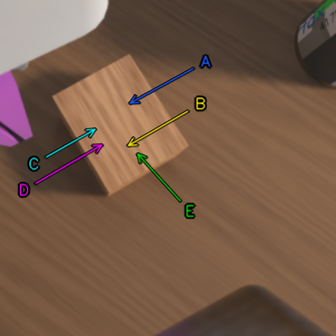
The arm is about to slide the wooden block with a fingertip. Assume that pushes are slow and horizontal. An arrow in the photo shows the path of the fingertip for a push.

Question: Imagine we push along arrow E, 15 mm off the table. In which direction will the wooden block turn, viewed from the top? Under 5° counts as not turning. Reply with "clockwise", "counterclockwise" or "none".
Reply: none
